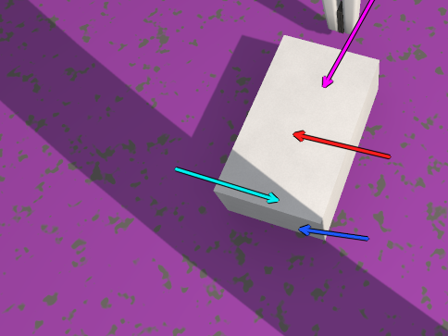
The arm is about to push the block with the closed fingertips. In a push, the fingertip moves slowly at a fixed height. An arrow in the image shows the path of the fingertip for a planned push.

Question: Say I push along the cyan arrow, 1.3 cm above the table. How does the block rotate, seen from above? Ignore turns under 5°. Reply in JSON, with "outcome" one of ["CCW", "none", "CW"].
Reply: {"outcome": "CCW"}
